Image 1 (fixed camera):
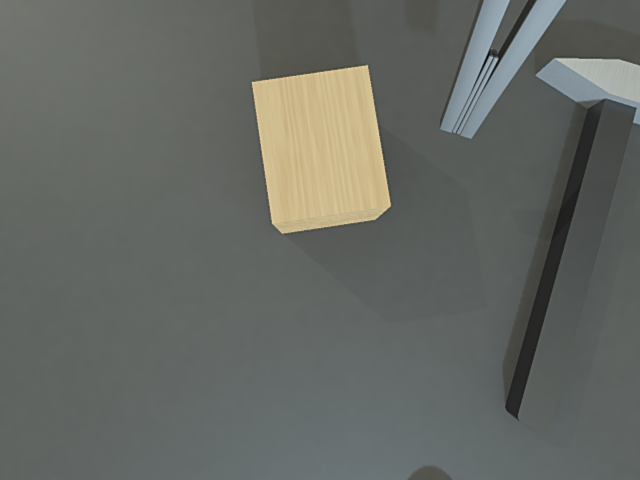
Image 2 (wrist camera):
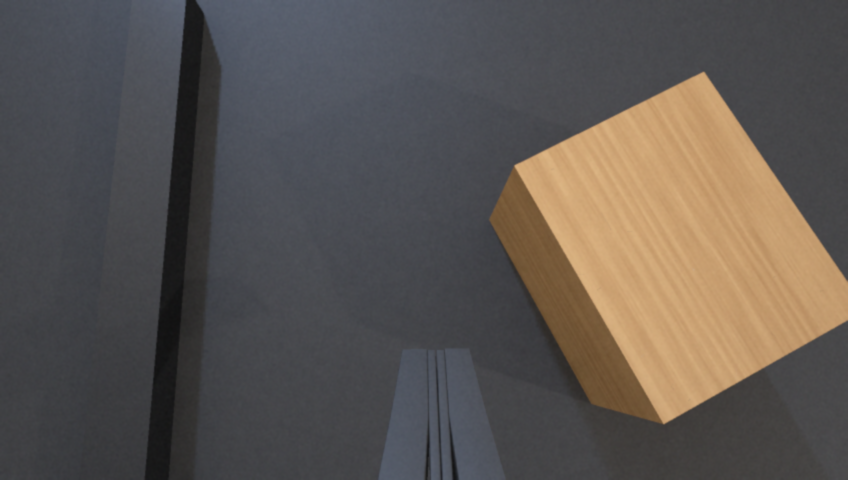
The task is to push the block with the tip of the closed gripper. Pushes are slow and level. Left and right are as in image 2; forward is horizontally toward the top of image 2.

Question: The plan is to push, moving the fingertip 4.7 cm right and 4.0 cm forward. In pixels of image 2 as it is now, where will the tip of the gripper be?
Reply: (614, 206)

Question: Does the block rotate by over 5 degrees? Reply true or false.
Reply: true

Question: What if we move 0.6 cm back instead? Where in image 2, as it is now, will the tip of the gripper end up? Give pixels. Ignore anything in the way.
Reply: (436, 388)

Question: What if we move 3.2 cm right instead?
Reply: (565, 364)

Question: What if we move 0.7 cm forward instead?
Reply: (437, 334)

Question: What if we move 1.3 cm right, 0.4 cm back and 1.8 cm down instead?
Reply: (480, 377)

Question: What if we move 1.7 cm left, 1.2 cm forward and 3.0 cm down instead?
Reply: (377, 322)

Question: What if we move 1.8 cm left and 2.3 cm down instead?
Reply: (372, 363)

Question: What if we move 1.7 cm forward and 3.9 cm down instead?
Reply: (433, 308)
